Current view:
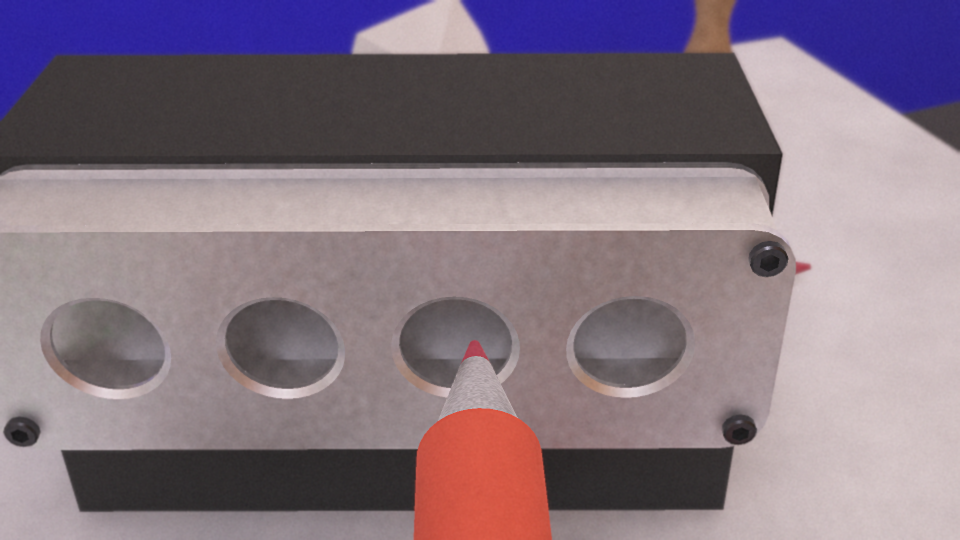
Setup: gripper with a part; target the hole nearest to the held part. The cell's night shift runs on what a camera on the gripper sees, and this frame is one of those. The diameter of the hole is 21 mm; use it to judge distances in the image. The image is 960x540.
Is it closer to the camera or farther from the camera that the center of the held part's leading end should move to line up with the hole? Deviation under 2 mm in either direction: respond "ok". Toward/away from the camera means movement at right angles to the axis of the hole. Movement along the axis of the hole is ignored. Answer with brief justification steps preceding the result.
Leading end at (474, 344), hole at (455, 349)
Gap along the axis ≈ 9.6 mm
Pushed straight in, it lands at (475, 311)
Its miss has a component of 37.9 px closer to the camera
Scale that way ≈ 4.37 px/mm
Offset = 37.9 / 4.37 = 8.7 mm
Final answer: farther

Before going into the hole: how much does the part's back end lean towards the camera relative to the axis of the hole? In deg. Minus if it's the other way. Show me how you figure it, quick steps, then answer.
Leading end at (474, 344)
30 mm back along its center line: (479, 455)
If it were straight, that would be at (472, 468)
The difference has a component of 12.2 px closer to the camera
At about 4.89 px/mm, that's 12.2 / 4.89 = 2.5 mm
Its back end leans asin(2.5 / 30) = 5° that way, so its leading end points farther from the camera
Final answer: 5

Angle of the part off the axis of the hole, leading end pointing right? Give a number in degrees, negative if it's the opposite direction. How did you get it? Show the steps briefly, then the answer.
Leading end at (474, 344)
30 mm back along its center line: (479, 455)
If it were straight, that would be at (472, 468)
The difference has a component of 6.2 px right
At about 6.7 px/mm, that's 6.2 / 6.7 = 0.9 mm
Its back end leans asin(0.9 / 30) = 2° that way, so its leading end points left
Final answer: -2
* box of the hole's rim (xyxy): [399, 303, 511, 392]
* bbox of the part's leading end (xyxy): [469, 340, 479, 349]
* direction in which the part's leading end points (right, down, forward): [-0.03, -0.49, 0.87]
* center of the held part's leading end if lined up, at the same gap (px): (454, 382)
